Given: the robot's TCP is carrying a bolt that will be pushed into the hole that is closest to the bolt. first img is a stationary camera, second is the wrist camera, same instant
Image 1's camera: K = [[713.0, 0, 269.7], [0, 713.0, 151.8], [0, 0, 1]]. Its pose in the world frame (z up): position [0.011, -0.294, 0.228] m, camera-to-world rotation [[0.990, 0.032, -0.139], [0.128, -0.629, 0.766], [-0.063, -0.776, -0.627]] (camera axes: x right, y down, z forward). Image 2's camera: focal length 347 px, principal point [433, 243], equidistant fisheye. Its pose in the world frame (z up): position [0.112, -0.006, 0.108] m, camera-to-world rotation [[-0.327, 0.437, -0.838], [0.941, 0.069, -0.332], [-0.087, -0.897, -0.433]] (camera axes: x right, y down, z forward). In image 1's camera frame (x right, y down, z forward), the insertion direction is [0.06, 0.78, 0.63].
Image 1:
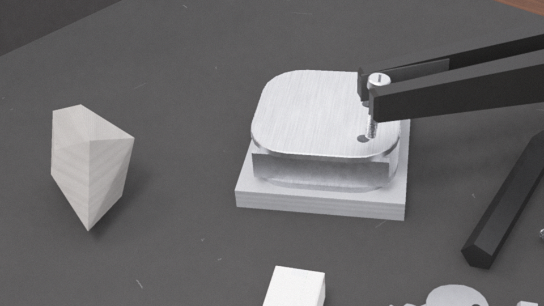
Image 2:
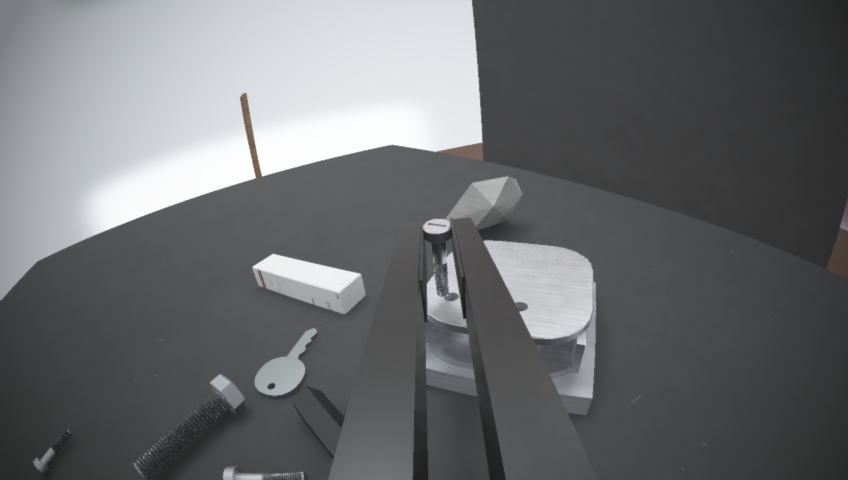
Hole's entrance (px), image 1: [363, 138]
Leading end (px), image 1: [370, 135]
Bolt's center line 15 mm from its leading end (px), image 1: [374, 107]
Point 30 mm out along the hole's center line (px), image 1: [364, 82]
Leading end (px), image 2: [442, 293]
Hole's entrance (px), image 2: [451, 296]
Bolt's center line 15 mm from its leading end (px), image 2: [440, 260]
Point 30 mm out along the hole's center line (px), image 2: [446, 225]
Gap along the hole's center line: 3.4 mm
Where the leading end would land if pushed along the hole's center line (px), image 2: [443, 300]
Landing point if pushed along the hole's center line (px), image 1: [370, 142]

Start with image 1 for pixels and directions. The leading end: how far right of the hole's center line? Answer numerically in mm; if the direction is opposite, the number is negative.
3.0

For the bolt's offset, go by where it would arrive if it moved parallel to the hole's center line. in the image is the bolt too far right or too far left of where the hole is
too far right

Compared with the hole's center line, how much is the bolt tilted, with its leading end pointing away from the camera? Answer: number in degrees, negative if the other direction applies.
-2

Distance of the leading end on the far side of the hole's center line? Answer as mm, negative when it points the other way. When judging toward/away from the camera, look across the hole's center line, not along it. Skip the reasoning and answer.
-2.4

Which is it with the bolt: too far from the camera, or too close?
Too close to the camera, 2.4 mm.

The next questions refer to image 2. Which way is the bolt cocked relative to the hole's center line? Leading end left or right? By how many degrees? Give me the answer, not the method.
0°

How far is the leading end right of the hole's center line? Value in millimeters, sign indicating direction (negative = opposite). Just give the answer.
-3.2

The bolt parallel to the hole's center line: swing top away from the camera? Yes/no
Yes

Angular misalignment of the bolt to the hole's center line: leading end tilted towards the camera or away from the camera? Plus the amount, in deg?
7° away
